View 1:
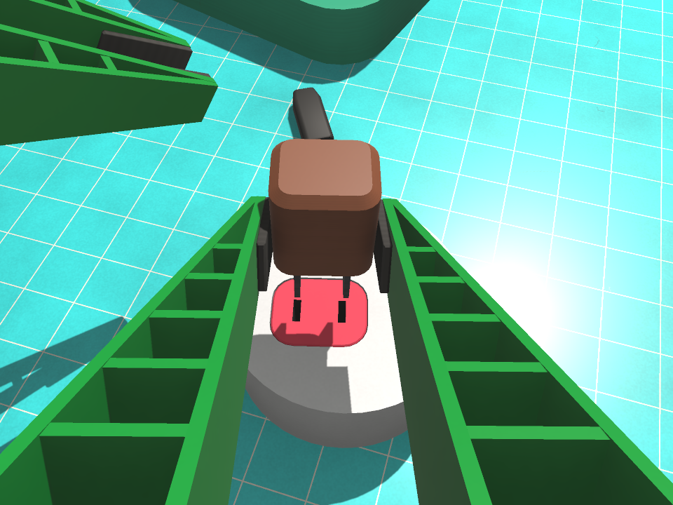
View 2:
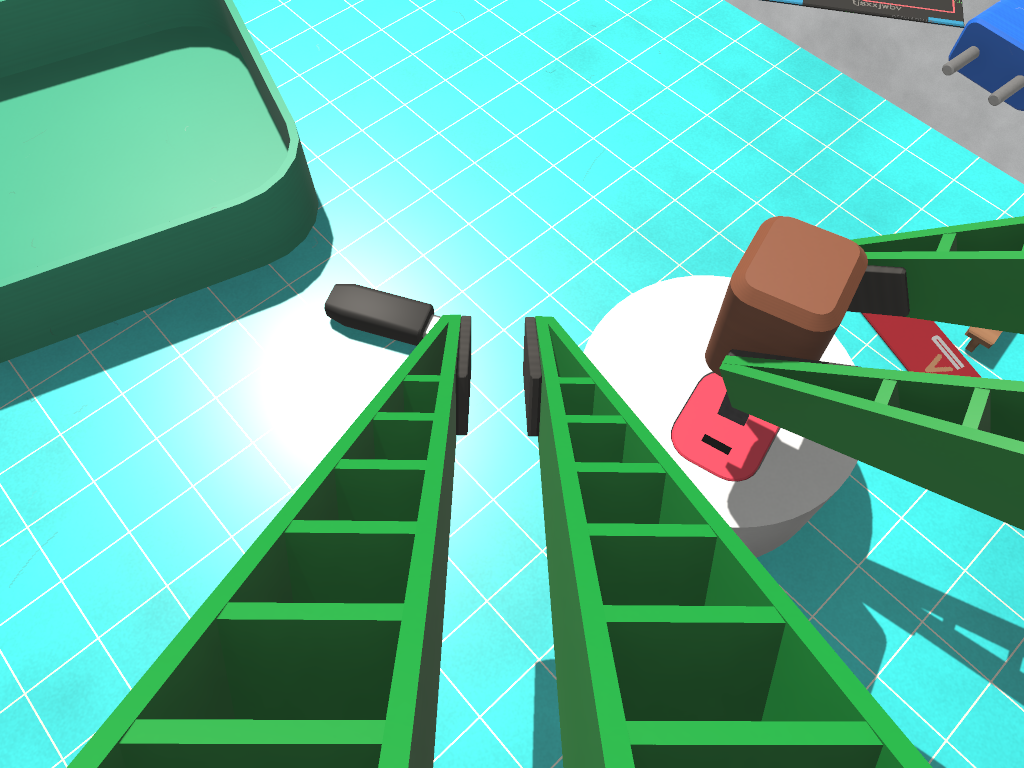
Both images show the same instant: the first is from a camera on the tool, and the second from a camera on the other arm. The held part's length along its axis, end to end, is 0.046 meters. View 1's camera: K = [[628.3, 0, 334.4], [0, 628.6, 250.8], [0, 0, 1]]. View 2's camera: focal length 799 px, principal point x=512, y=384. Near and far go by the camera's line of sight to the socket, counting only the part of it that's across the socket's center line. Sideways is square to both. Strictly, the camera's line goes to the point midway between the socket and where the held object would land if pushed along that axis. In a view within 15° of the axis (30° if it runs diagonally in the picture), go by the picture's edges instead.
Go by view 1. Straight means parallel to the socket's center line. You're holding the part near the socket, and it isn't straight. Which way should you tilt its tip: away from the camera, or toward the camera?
away
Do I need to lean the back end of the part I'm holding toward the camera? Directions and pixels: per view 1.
Yes.
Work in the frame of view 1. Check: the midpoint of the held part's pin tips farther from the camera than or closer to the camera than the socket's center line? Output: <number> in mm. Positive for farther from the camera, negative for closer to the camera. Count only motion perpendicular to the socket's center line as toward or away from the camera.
0.0
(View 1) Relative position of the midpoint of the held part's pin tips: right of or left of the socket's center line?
Right
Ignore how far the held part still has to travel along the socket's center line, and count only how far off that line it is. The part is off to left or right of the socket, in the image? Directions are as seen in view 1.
Right
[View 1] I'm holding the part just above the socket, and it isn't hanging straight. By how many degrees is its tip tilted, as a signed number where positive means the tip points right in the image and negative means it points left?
-2°
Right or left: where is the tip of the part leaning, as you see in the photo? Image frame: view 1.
left
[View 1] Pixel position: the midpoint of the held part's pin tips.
x=321, y=288
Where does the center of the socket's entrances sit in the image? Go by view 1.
x=319, y=311
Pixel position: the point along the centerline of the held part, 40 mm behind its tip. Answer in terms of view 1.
x=324, y=186
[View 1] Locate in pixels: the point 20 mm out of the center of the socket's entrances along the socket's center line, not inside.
x=318, y=272
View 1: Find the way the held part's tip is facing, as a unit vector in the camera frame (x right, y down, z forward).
[-0.03, 0.60, 0.80]
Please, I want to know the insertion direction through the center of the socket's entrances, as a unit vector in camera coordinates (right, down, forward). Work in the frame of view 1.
[0.00, 0.57, 0.82]
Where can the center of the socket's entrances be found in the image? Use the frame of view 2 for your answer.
x=728, y=423
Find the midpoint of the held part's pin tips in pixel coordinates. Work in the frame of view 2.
x=742, y=397
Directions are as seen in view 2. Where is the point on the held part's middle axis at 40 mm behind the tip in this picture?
x=793, y=284
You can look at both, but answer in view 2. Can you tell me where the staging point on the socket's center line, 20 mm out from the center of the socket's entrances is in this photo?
x=749, y=382
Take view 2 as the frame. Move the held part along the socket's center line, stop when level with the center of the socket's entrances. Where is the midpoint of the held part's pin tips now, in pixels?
x=729, y=421
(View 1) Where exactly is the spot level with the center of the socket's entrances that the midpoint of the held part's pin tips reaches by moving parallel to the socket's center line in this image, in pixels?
x=322, y=311
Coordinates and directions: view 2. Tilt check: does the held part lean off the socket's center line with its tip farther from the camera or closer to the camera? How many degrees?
Closer, 2 degrees
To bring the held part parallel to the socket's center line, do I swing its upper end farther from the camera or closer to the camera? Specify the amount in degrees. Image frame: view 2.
Closer, 2 degrees
